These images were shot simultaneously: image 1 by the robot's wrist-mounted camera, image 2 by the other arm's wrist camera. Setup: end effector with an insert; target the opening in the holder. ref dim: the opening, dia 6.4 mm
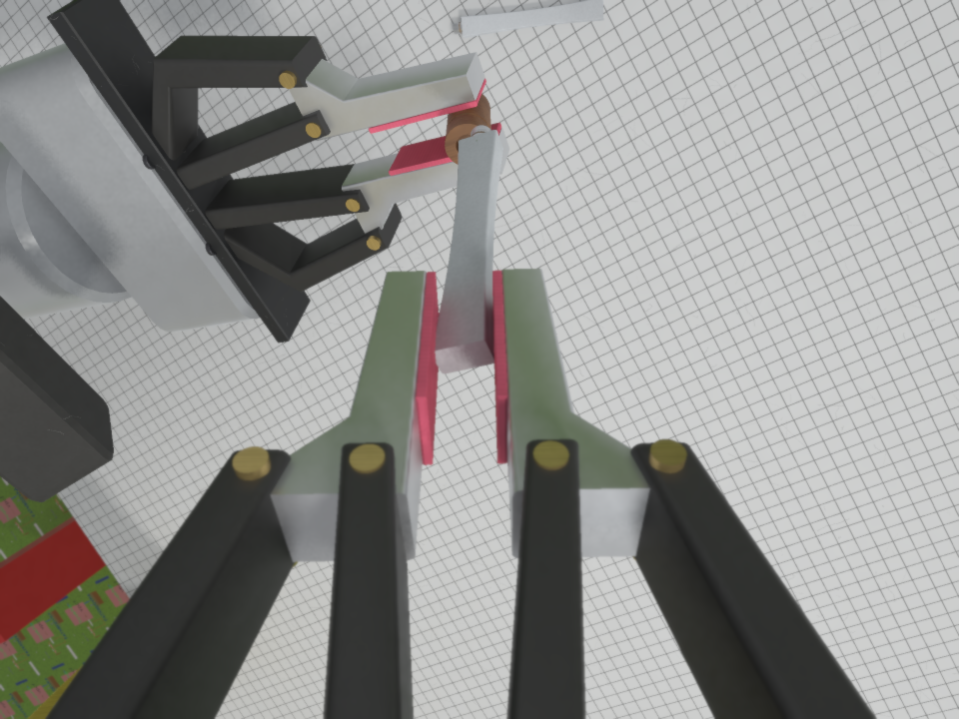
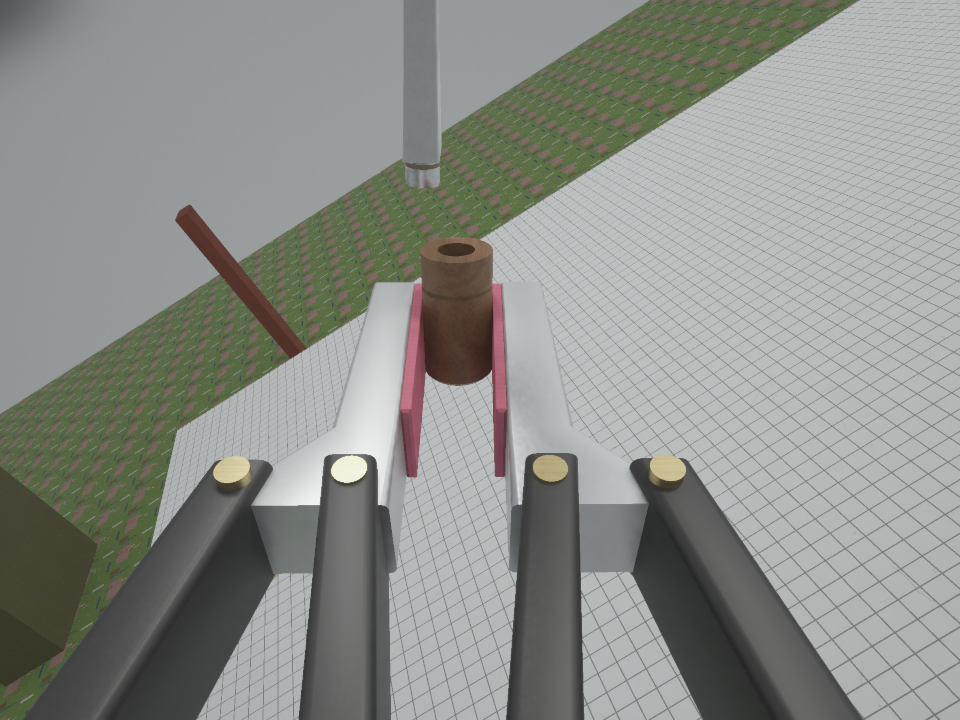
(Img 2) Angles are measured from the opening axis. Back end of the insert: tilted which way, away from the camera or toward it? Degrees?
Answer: Toward the camera, 3°
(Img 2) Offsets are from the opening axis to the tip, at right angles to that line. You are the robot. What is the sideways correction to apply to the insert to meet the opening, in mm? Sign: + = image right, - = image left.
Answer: +5.4 mm
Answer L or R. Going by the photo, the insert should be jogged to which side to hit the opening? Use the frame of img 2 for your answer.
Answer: R
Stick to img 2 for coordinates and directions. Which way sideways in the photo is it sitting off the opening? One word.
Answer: left
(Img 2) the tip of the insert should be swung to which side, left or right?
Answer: right
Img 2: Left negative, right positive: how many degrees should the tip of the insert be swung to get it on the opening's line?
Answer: 2°
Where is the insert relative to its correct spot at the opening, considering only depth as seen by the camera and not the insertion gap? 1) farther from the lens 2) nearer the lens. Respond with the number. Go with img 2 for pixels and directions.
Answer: 1
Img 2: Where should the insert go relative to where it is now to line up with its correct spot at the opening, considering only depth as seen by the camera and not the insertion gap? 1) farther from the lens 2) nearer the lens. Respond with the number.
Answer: 2
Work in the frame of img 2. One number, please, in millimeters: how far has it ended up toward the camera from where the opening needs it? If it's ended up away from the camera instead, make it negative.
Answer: -6.4 mm
